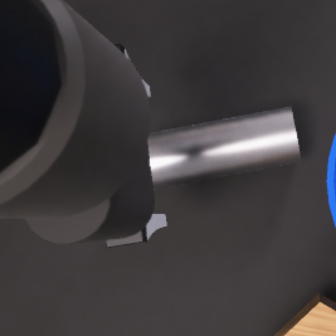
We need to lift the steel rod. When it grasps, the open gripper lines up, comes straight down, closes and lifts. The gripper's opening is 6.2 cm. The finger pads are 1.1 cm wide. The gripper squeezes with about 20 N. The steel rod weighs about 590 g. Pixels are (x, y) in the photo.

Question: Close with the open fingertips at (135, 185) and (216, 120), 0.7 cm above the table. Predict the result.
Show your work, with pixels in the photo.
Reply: Way in: a finger hits the steel rod at (217, 122).
Answer: A finger hits the steel rod on the way in.
